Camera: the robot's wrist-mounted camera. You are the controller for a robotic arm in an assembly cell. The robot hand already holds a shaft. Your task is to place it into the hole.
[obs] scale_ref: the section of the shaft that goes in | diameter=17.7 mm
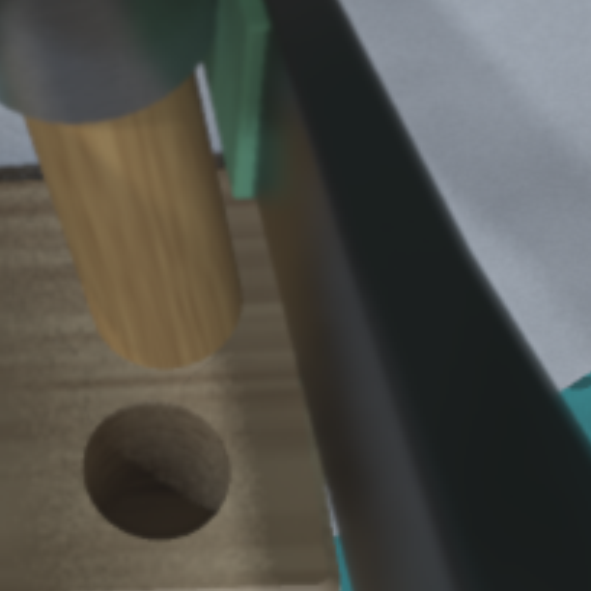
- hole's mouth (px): x=155, y=468
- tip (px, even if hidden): x=168, y=307
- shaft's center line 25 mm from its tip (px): x=136, y=194
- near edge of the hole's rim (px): x=159, y=540
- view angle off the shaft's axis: 29 degrees
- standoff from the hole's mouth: 21.6 mm
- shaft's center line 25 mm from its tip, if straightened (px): x=162, y=190
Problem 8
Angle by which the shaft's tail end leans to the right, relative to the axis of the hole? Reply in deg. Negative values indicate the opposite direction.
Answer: -6
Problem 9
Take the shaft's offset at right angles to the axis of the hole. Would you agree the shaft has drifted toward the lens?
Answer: No
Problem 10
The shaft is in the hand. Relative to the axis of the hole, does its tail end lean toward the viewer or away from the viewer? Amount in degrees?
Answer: 1 degree toward
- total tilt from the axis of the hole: 6 degrees
